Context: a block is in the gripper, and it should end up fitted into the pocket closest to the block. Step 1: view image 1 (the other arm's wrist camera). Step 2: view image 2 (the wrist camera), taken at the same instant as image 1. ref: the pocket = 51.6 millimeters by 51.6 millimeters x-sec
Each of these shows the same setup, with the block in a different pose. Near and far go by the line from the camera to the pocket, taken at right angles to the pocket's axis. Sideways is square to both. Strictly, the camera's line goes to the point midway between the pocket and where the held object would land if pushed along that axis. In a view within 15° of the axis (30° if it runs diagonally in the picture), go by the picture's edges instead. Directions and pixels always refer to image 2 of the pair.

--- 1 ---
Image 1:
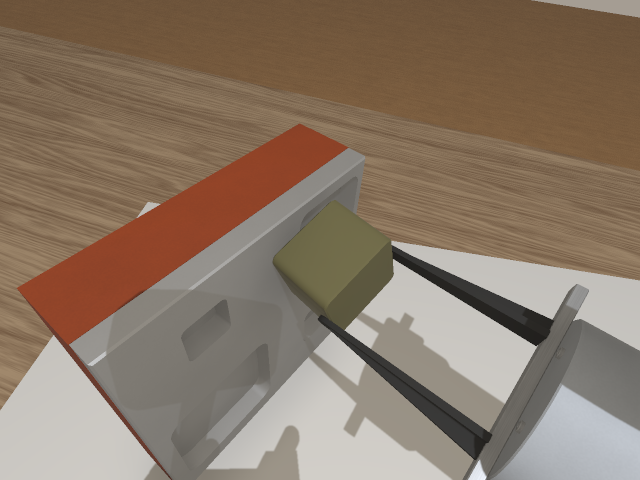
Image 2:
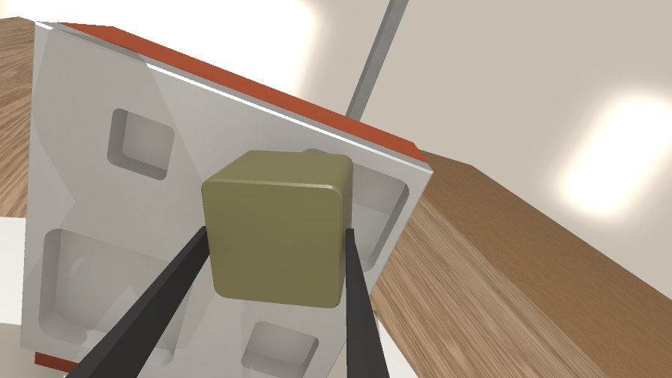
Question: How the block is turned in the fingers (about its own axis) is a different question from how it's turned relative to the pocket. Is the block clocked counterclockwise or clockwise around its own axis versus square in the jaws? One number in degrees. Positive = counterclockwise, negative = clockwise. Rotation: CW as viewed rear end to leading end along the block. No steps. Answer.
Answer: 0

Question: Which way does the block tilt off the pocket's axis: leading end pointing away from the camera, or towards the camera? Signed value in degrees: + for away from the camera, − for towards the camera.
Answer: 1

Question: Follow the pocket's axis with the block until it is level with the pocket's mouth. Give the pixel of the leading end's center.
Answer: (299, 200)

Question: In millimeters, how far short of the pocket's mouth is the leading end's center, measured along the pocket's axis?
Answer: 3.3 mm

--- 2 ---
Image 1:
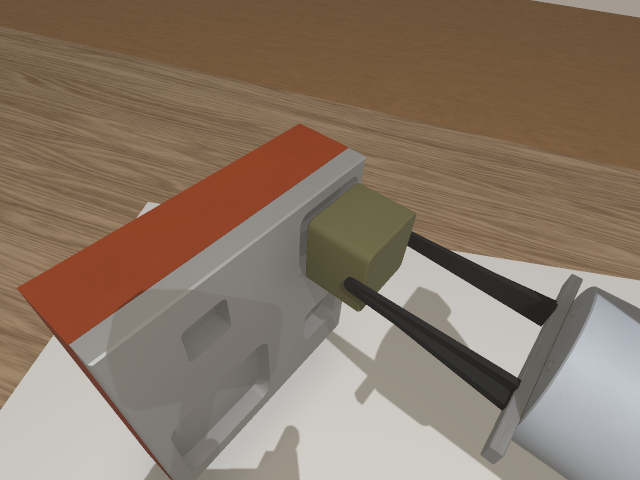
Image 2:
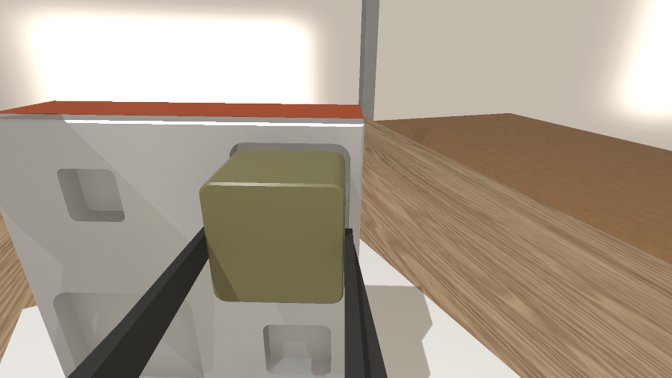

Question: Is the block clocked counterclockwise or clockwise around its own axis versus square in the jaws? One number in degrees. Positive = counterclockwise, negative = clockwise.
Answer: 0

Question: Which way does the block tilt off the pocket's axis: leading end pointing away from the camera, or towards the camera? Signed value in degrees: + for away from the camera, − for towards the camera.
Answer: 0

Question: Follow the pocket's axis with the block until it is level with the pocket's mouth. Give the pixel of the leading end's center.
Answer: (291, 199)

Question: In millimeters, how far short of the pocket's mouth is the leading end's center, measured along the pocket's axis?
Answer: 2.6 mm

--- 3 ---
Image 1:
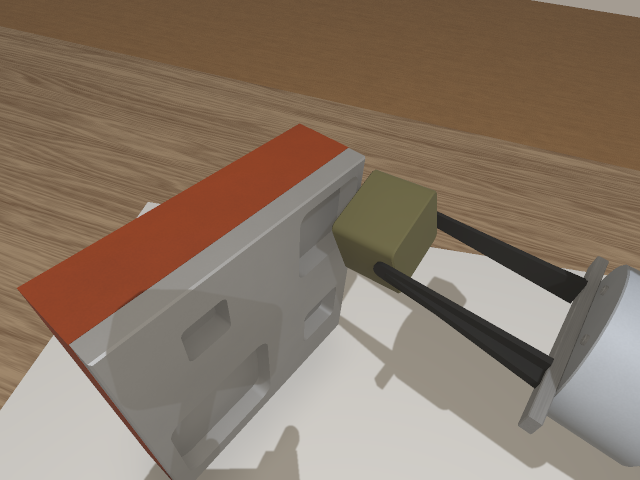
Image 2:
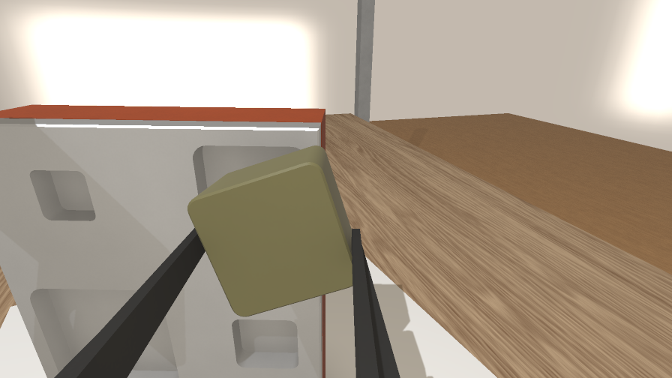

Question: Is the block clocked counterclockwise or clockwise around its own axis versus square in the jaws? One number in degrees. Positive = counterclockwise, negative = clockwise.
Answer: 19

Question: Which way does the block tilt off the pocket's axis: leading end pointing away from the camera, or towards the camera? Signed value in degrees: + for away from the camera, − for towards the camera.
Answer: 7

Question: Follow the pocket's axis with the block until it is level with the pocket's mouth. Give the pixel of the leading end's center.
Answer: (292, 200)

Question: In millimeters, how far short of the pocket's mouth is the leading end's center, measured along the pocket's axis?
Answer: 9.7 mm

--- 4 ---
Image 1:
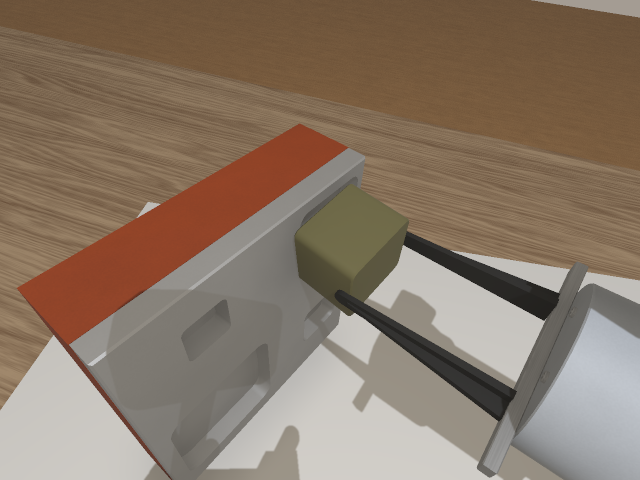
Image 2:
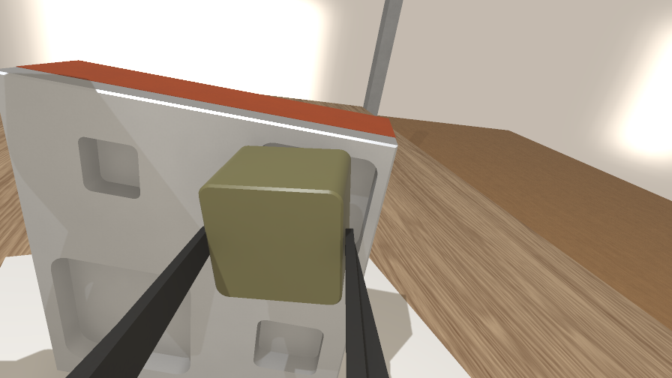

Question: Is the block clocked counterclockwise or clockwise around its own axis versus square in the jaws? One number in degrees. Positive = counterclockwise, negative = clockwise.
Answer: 0

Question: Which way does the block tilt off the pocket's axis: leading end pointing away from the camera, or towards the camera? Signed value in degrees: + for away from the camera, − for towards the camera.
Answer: -3

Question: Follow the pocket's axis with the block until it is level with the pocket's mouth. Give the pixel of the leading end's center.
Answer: (297, 195)

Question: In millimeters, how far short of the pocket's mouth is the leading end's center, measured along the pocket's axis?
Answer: 2.1 mm

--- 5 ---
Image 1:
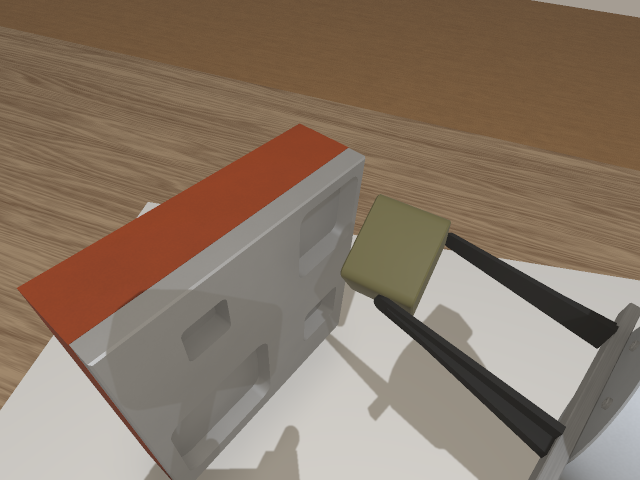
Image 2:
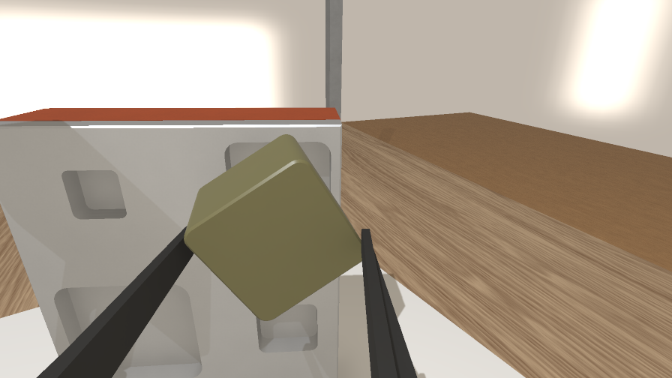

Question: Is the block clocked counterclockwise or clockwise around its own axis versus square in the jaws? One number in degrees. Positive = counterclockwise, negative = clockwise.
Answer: 31

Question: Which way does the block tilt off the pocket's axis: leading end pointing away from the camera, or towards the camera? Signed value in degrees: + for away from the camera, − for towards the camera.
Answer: 3

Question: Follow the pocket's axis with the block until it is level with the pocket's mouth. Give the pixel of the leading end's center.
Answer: (278, 182)

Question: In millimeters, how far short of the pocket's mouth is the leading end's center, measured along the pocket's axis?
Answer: 25.3 mm
